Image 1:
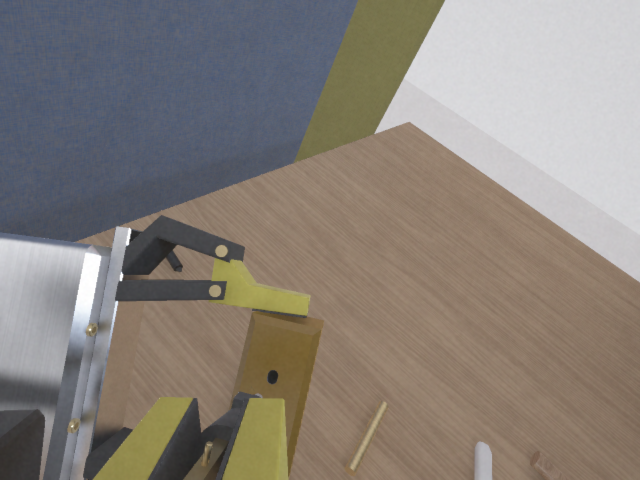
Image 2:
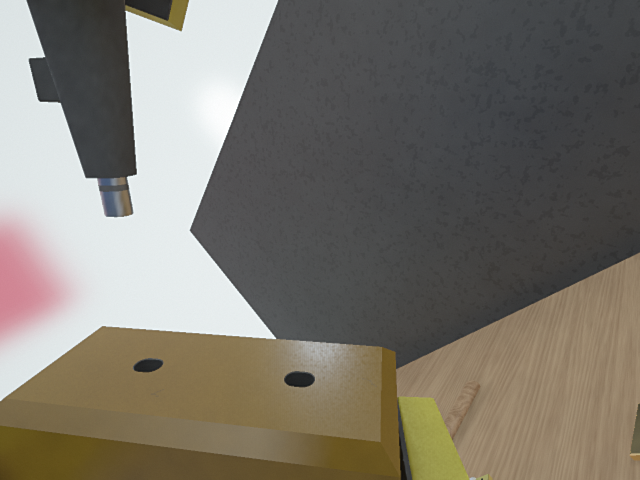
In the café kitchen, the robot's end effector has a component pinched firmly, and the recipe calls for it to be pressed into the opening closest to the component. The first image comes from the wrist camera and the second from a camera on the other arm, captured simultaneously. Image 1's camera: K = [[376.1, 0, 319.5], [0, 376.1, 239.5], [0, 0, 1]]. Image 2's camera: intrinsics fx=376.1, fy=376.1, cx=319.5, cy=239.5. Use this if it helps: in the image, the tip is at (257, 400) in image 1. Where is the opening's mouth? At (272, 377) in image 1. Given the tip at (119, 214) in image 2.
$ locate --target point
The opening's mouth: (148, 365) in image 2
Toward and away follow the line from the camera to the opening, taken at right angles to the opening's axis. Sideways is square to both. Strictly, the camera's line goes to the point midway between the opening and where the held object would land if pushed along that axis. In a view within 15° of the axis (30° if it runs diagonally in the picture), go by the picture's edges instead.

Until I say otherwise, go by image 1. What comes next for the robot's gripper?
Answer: It's lined up and straight, so guide it straight in.

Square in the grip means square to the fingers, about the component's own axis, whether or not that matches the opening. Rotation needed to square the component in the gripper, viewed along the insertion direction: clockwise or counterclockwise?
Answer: Counterclockwise

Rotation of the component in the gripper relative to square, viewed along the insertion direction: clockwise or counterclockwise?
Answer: Clockwise

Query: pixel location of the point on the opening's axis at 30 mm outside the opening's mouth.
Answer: (253, 406)

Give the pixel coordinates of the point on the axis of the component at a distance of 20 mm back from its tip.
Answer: (238, 428)

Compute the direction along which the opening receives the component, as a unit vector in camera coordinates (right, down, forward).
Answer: [0.05, 0.10, 0.99]

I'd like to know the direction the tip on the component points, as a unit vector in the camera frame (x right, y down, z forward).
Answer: [0.04, 0.11, 0.99]

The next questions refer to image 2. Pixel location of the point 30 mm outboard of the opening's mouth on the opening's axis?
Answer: (114, 186)

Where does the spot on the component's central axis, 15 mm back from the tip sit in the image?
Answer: (97, 106)

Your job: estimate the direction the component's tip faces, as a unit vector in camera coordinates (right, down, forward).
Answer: [0.03, 0.95, 0.30]

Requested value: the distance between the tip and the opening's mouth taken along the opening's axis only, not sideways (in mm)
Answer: 25.7

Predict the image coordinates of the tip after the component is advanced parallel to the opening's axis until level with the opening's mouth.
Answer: (147, 364)

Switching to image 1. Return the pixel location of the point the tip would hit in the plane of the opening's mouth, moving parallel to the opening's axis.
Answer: (273, 376)

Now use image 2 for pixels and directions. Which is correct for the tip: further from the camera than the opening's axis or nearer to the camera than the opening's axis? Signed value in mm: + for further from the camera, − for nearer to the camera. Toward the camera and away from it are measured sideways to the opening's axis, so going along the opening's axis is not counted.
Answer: 0.2
